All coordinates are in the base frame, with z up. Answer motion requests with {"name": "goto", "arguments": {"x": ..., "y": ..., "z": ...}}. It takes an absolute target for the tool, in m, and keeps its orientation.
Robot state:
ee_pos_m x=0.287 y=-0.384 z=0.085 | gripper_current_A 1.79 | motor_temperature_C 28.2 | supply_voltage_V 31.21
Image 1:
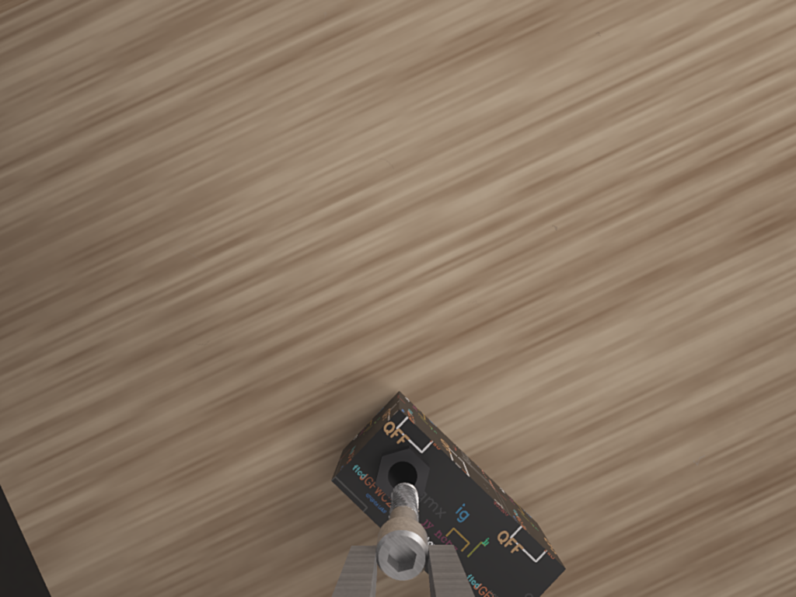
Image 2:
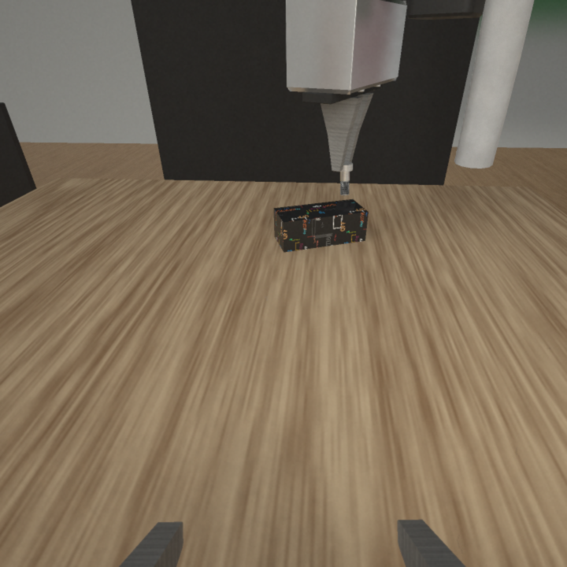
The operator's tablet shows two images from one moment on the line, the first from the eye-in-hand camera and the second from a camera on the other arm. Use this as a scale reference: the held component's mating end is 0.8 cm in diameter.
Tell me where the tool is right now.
x=0.287 y=-0.384 z=0.085
